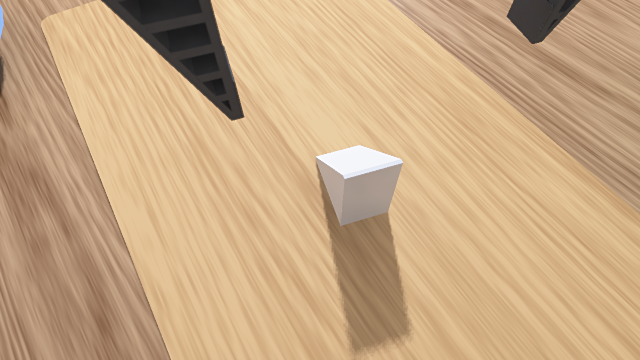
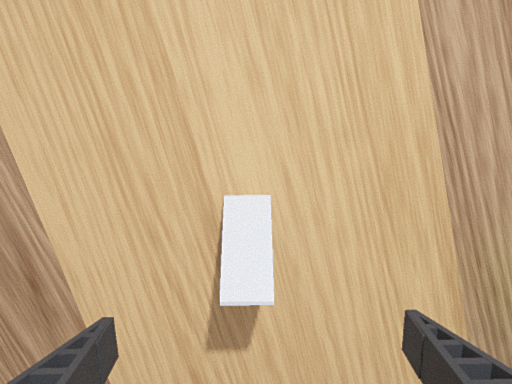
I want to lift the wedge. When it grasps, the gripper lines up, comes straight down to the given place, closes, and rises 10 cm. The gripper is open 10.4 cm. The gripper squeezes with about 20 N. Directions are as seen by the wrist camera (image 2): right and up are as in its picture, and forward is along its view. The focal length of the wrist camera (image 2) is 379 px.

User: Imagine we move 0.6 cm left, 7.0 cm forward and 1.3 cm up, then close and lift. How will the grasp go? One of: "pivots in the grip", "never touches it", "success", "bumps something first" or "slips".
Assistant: success
